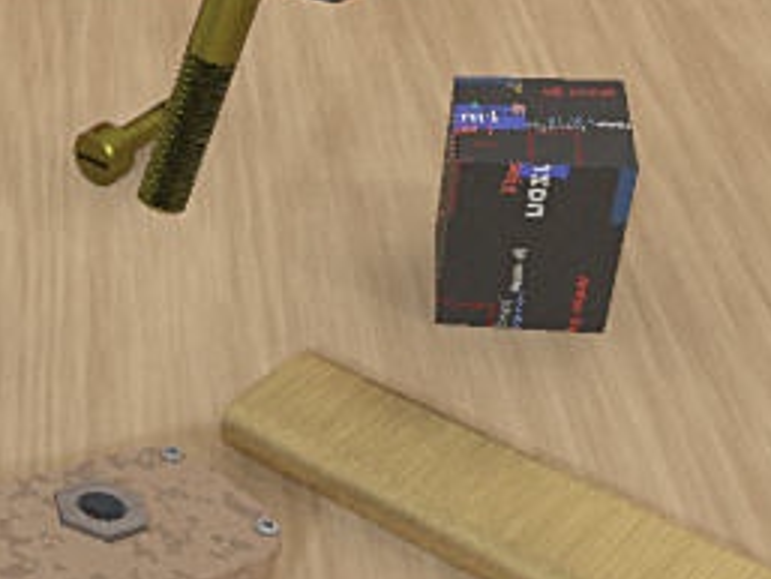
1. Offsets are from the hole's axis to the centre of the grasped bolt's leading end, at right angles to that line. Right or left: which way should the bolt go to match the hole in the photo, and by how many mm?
Right, 1 mm
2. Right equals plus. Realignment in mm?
1 mm
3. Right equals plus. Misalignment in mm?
-1 mm
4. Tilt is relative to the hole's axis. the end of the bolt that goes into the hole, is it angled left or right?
left
